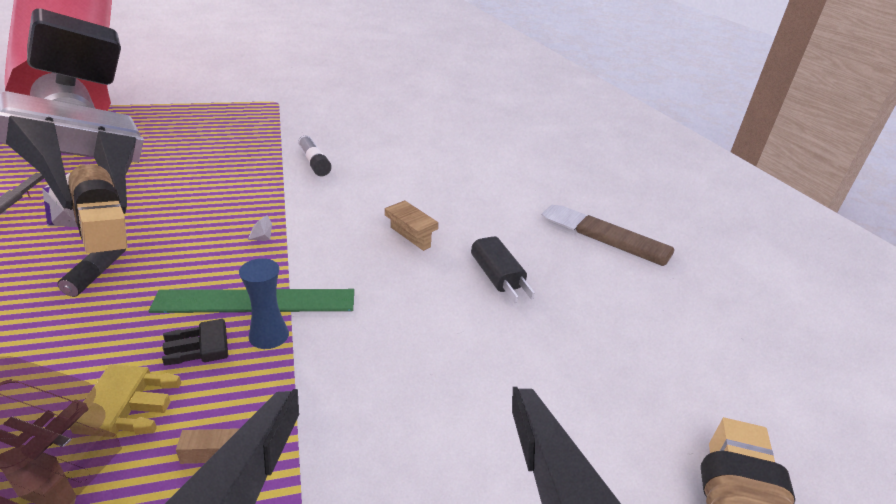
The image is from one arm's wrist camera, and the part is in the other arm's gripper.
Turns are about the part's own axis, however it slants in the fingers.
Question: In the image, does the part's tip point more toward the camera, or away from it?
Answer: Toward
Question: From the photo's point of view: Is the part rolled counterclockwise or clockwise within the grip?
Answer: Counterclockwise
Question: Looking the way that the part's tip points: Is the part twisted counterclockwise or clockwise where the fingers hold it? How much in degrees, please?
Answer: Clockwise, 13°
